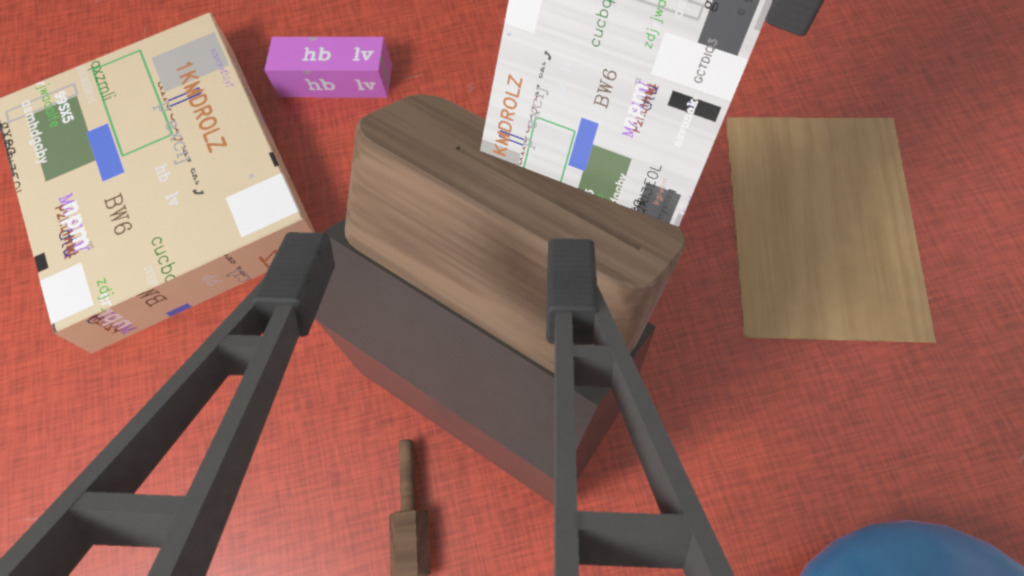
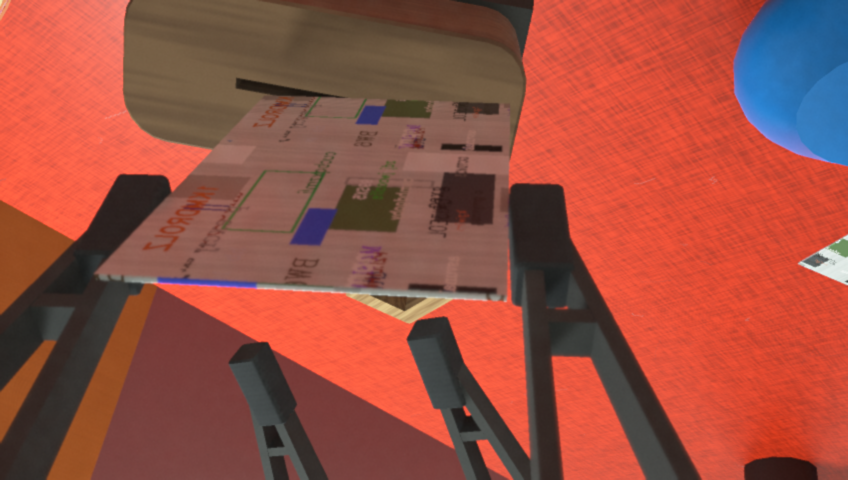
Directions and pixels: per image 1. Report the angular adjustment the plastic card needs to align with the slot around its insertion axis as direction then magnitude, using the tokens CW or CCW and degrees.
CW 9

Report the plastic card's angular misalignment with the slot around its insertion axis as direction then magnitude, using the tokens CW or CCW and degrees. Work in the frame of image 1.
CCW 9

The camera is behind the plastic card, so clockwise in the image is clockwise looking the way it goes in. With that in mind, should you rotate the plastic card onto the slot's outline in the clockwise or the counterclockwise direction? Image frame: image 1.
Rotate it in the clockwise direction.

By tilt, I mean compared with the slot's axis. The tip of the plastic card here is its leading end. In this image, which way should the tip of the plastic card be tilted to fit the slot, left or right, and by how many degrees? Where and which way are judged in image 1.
Left, 3 degrees

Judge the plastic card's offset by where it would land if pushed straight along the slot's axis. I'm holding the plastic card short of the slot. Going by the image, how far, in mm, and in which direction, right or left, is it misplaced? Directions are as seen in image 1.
6.9 mm, right

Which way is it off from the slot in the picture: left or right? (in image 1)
Right

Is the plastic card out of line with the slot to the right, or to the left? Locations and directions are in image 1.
right
